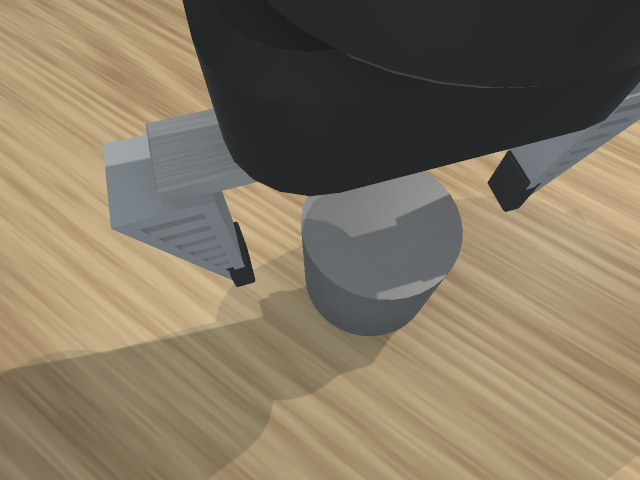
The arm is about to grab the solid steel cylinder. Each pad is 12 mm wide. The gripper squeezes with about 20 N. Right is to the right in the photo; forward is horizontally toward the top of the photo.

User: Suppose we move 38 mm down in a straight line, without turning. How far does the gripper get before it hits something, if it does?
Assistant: All the way
